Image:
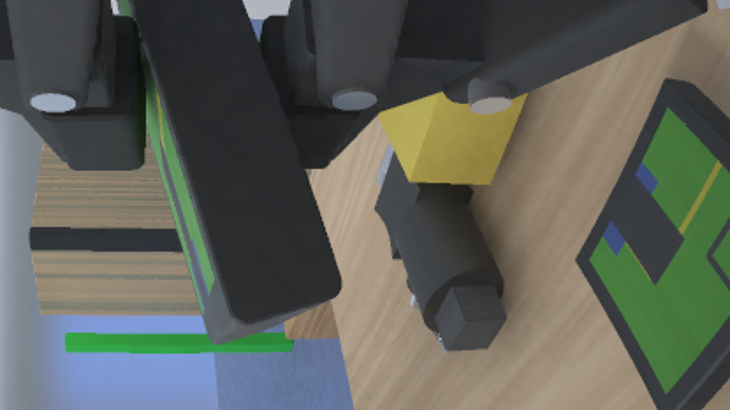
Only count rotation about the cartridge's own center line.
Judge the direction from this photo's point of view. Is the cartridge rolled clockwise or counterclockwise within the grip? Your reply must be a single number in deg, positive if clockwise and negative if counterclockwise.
-15.9
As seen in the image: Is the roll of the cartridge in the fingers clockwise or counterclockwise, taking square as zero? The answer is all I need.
Counterclockwise
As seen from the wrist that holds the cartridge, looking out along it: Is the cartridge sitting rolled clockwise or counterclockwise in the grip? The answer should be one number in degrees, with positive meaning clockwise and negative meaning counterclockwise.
-15.9
